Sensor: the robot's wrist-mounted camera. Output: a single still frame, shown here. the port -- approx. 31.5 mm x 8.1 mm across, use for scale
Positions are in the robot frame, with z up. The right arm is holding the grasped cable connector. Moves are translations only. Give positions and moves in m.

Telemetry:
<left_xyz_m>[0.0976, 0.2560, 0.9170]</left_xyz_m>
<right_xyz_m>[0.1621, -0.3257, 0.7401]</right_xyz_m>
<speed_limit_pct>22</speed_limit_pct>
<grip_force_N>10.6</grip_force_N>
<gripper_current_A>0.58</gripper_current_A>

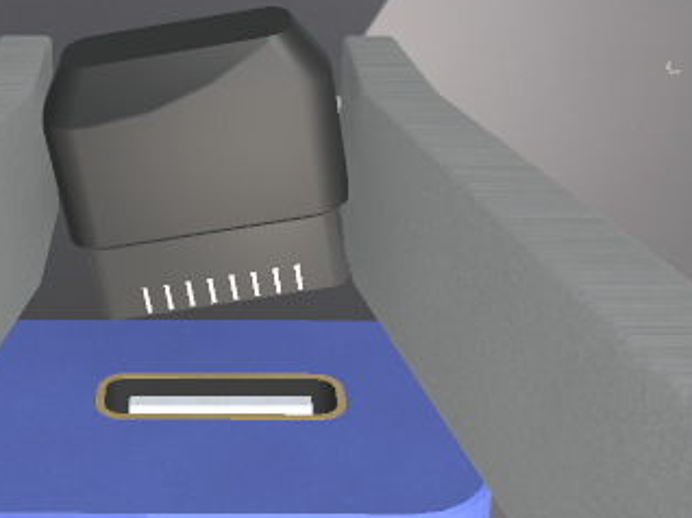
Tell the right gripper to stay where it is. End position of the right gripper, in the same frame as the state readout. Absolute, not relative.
[0.1621, -0.3257, 0.7401]
